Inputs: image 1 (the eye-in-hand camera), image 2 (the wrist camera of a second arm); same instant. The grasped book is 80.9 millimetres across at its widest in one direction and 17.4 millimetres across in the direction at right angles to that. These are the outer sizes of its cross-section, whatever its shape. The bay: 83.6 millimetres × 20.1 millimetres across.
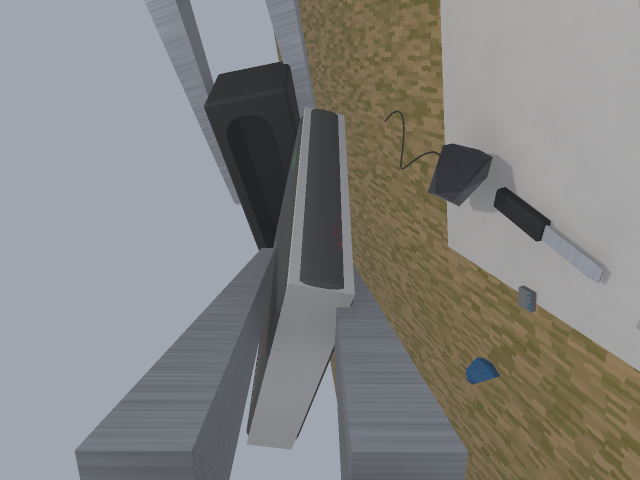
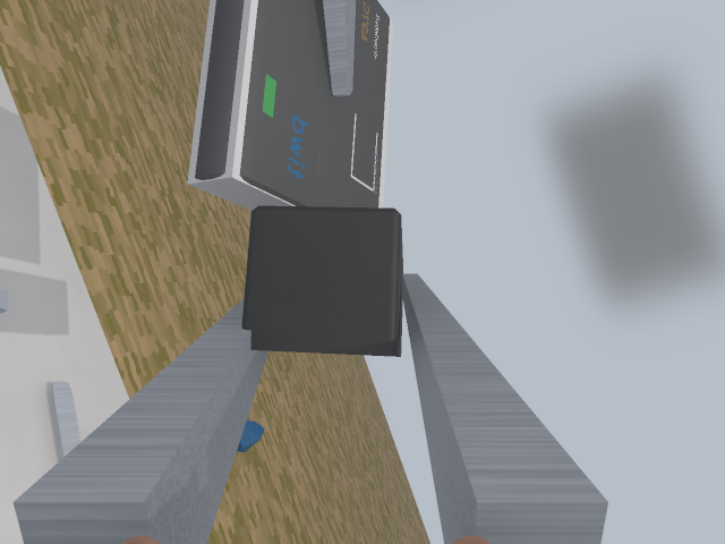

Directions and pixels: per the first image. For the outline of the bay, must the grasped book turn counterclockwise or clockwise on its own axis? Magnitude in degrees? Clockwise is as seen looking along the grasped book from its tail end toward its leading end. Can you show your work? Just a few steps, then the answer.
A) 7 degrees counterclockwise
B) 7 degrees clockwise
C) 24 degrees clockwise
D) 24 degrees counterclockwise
Across its leading end, its midline runs from (287, 190) to (321, 196)
Matched to the bay, that would run from (287, 196) to (321, 190)
So it's rolled about 24° clockwise
Answer: D

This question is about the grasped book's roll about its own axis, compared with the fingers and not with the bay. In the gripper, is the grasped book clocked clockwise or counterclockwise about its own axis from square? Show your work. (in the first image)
Across its leading end, its midline runs from (287, 190) to (321, 196)
Square in the fingers, that would run from (286, 193) to (321, 193)
So it's rolled about 12° clockwise
Answer: Clockwise

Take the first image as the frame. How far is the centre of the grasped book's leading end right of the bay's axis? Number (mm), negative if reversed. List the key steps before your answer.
Leading end at (304, 193), bay at (270, 198)
Gap along the axis ≈ 8.0 mm
Pushed straight in, it lands at (304, 183)
Its miss has a component of 32.4 px right
Scale that way ≈ 2.18 px/mm
Offset = 32.4 / 2.18 = 14.9 mm
Answer: 14.9

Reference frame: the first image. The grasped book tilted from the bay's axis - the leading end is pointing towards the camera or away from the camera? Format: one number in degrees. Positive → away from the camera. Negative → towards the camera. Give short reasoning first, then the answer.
Leading end at (304, 193)
50 mm back along its center line: (298, 273)
If it were straight, that would be at (300, 273)
The difference has a component of 0.6 px away from the camera
At about 2.01 px/mm, that's 0.6 / 2.01 = 0.3 mm
Its tail end leans asin(0.3 / 50) = 0° that way
Answer: 0

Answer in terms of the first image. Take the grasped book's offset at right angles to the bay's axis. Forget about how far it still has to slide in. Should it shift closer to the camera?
No

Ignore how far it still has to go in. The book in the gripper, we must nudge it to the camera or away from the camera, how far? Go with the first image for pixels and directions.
Away from the camera, 10.4 mm.

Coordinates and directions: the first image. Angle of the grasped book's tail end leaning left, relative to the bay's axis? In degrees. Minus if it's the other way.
1

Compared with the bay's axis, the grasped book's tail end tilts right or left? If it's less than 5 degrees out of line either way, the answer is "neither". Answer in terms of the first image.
neither
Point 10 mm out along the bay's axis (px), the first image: (269, 211)
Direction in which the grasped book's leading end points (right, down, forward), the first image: [0.02, -0.65, 0.76]
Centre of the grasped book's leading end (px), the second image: (301, 221)
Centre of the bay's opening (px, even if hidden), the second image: (356, 250)
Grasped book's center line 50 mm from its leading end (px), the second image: (313, 75)
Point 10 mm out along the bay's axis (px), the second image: (357, 220)
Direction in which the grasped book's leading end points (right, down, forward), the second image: [-0.06, 0.99, -0.16]
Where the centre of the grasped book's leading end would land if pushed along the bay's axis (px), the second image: (299, 245)

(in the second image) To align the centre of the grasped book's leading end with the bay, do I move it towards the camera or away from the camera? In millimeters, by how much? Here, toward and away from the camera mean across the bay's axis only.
Away, 2.3 mm

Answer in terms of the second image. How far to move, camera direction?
2.3 mm away from the camera.

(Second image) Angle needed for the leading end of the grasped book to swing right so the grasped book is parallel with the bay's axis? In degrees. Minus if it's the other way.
1
